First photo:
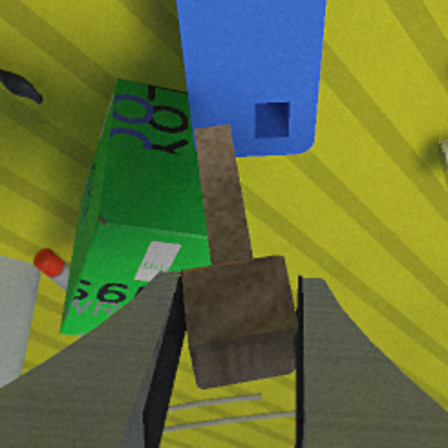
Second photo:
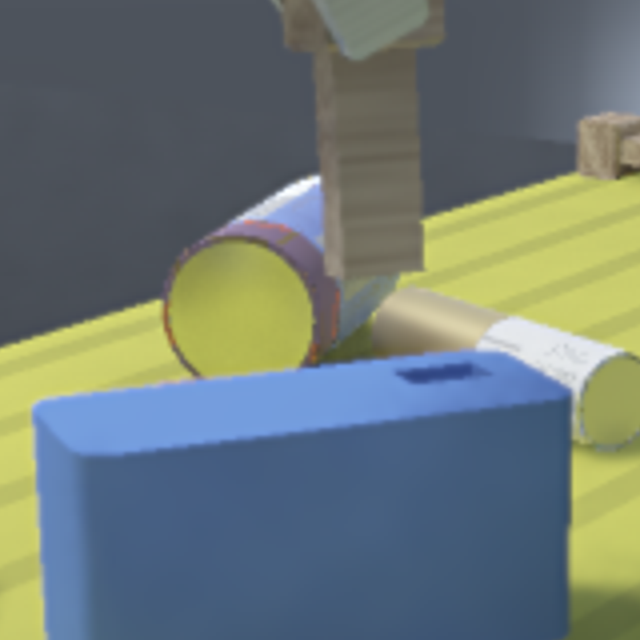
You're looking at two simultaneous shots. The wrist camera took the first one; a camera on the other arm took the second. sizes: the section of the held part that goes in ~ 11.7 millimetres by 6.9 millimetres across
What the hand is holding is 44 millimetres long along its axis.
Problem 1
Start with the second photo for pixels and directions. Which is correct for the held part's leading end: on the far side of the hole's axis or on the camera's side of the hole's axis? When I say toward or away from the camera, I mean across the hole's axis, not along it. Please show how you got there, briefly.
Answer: The second photo: tip at x=375, y=273, hole at x=442, y=373
The first photo: tip at x=213, y=145, hole at x=272, y=120
Let g be the gap along the axis, d the offset away from the second photo's camera, and s the offset to the right in the second photo
s ≈ -9.4 mm
In the second photo it looks 13.5 mm out along the axis: 0.96 g + 0.26 d = 13.5
In the first photo it looks -12.0 mm across the axis (right is positive): 0.9 d - 0.44 s = -12.0
Solving: g = 18.9 mm, d = -17.9 mm
Answer: camera's side

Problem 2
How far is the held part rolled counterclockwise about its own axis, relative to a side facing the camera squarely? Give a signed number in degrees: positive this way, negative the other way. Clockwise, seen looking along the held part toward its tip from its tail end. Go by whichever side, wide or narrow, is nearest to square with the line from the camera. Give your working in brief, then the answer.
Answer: Across its tip, its midline runs from x=334, y=277 to x=415, y=269
Square to the camera, that would run from x=331, y=275 to x=418, y=271
So it's rolled about 21° counterclockwise
Answer: +21

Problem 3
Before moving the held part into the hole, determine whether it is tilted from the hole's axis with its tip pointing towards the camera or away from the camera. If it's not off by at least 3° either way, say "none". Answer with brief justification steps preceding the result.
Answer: If it were straight, the held part would be seen about 77° from end-on
It's seen about 83° from end-on
Its tail end leans 83 - 77 = 6° away from the camera, so its tip points towards the camera
Answer: towards

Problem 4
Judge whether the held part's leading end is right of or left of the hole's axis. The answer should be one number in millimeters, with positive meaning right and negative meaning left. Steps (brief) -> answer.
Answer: Tip at x=375, y=273, hole at x=442, y=373
Gap along the axis ≈ 19.0 mm
Pushed straight in, it lands at x=376, y=408
Its miss has a component of 66.4 px left
Scale that way ≈ 7.09 px/mm
Offset = 66.4 / 7.09 = 9.4 mm
Answer: -9.4
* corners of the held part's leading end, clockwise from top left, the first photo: x=194, y=128, x=229, y=124, x=232, y=160, x=198, y=165
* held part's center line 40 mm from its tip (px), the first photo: x=243, y=342
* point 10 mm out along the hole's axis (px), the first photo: x=275, y=154
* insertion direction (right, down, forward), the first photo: [-0.06, -0.72, 0.69]
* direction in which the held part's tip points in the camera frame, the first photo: [-0.17, -0.71, 0.68]
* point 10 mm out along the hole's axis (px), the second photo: x=442, y=305
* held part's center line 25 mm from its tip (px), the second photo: x=365, y=85
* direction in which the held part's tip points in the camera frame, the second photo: [0.05, 0.98, 0.21]
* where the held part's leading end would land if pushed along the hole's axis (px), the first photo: x=213, y=77

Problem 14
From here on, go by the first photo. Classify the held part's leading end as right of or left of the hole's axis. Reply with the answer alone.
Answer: left

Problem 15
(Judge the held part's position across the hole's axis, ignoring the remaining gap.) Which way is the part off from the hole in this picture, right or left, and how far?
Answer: Left, 12.9 mm

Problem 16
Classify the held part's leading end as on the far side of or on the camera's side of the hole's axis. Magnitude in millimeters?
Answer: camera's side, 15.7 mm

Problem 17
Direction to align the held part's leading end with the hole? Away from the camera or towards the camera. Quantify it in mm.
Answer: away, 15.7 mm
